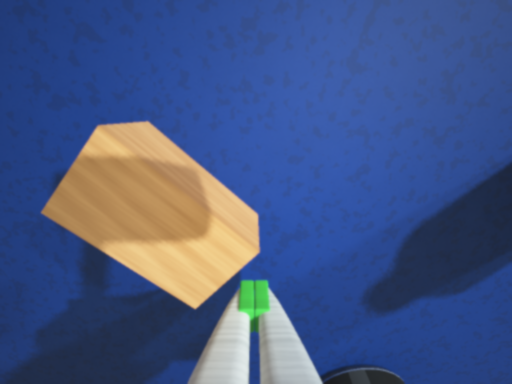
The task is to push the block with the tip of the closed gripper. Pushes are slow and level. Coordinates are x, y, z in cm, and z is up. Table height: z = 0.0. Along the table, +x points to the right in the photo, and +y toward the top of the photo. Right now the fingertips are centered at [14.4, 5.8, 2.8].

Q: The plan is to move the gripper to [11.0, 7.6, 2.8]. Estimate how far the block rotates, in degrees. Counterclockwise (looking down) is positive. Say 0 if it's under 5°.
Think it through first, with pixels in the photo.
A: The push goes from [254, 290] to [181, 263].
In the photo, it goes mostly left.
The center of mass is at [171, 213]. Projected to the push's height, it's at [162, 224].
The push's line passes below the center of mass.
Pushing left, below the center of mass, turns it clockwise.
Answer: -18

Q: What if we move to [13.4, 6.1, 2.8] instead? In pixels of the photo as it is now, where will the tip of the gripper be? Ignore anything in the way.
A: [233, 286]

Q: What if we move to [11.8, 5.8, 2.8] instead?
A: [201, 291]

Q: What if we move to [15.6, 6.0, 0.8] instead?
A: [273, 261]

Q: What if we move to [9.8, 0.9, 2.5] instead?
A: [178, 348]

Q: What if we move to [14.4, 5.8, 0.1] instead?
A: [253, 256]

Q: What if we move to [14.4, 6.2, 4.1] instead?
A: [254, 305]
